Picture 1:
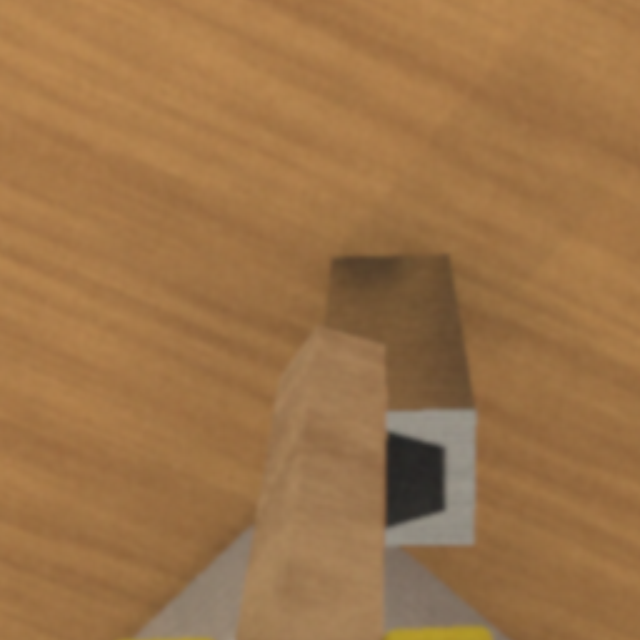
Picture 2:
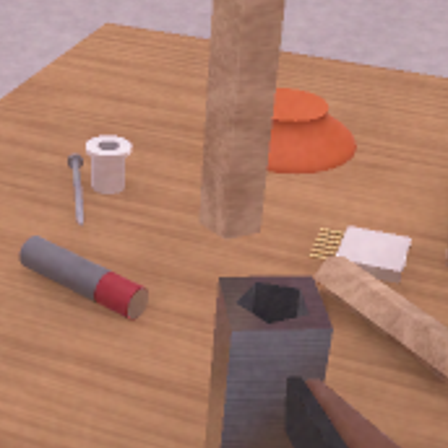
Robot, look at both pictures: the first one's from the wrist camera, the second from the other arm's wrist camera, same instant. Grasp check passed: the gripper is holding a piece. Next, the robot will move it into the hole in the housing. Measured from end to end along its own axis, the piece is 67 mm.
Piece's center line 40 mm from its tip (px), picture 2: (247, 33)
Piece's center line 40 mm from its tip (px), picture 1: (320, 588)
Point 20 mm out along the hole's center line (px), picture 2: (285, 211)
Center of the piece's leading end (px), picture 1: (337, 377)
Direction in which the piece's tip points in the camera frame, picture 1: [0.06, -0.47, 0.88]
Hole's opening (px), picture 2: (273, 302)
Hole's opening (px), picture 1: (396, 479)
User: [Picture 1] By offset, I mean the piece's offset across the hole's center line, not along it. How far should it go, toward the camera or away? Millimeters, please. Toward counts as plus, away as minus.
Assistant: -16.8 mm
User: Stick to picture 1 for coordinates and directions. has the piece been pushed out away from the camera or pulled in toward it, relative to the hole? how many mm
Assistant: pulled in toward the camera, 16.8 mm
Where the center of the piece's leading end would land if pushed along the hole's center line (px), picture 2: (228, 255)
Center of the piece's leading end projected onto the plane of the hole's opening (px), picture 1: (339, 350)
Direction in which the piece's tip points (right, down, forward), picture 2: [-0.01, 0.79, 0.62]
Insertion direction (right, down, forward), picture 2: [-0.02, 0.82, 0.57]
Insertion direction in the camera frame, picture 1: [0.05, -0.42, 0.91]
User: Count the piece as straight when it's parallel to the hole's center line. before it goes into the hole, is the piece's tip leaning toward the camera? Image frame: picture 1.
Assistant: yes
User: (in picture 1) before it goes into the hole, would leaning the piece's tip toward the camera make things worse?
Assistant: yes
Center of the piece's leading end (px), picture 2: (231, 222)
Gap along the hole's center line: 8.0 mm
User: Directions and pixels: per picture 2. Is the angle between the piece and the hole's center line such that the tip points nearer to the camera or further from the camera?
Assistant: Further
